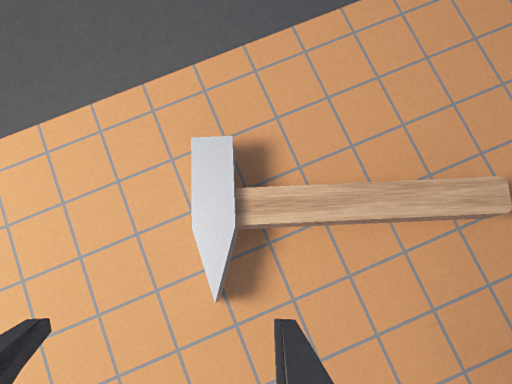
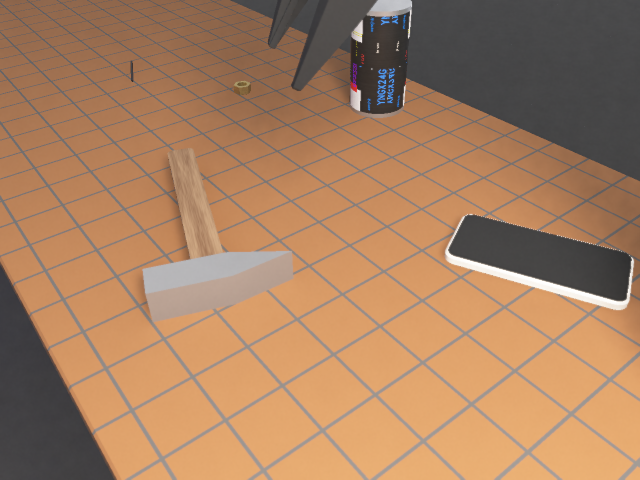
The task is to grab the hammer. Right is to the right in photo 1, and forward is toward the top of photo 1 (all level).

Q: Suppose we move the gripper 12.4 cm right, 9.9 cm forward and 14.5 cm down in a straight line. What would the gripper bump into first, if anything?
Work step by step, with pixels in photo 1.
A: Path of the gripper's tip: [162, 324] to [402, 152]
Height above the table: 17.6 cm to 3.0 cm
Nothing is in the way.
Answer: Nothing
